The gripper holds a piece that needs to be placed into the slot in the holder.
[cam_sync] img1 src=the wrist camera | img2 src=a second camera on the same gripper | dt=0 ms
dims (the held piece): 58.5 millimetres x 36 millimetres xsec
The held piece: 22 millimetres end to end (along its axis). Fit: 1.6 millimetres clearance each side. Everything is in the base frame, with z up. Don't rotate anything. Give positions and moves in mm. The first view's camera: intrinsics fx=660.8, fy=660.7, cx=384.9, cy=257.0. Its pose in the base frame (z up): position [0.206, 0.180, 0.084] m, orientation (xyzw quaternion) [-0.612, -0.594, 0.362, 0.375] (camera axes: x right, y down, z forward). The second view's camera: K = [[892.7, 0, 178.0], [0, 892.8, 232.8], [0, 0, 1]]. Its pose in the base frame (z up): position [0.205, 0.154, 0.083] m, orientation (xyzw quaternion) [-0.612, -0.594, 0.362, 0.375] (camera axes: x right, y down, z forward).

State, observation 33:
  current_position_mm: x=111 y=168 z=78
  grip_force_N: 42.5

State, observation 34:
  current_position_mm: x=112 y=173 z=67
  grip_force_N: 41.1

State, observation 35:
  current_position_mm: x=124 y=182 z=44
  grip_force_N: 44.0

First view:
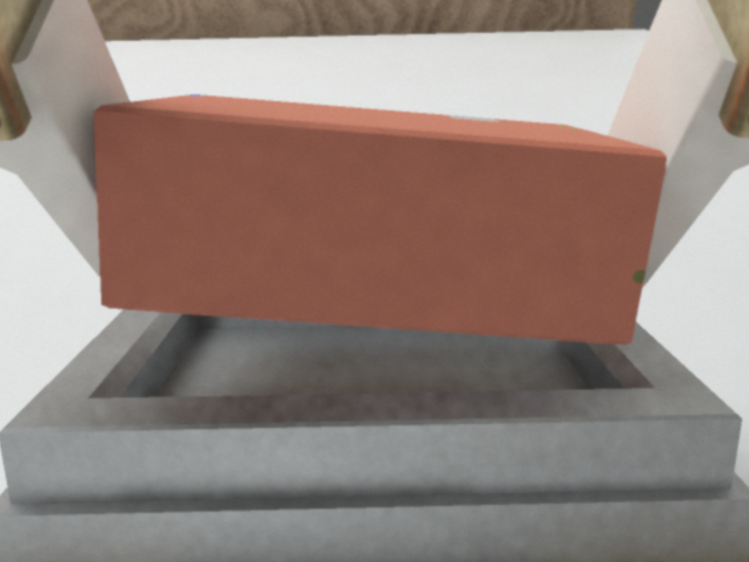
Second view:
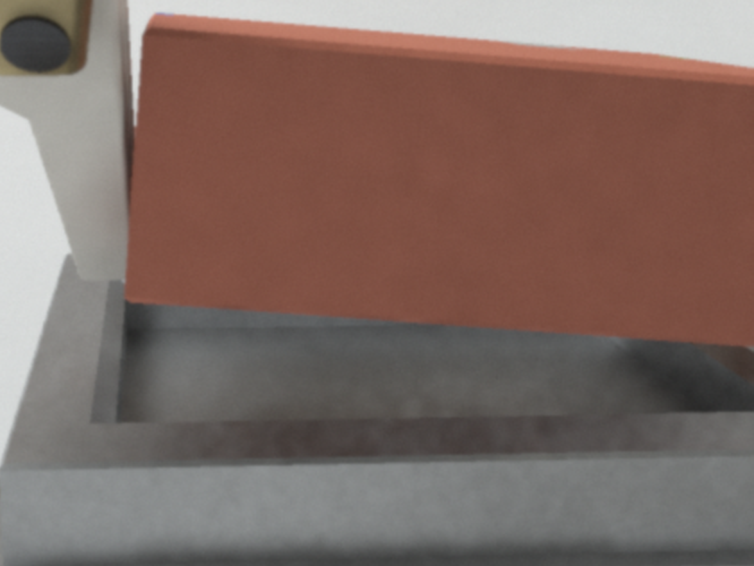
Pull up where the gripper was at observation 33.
x=111 y=168 z=78
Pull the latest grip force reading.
44.0 N
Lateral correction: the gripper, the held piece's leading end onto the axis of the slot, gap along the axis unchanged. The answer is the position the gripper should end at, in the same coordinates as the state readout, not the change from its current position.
x=119 y=182 z=43
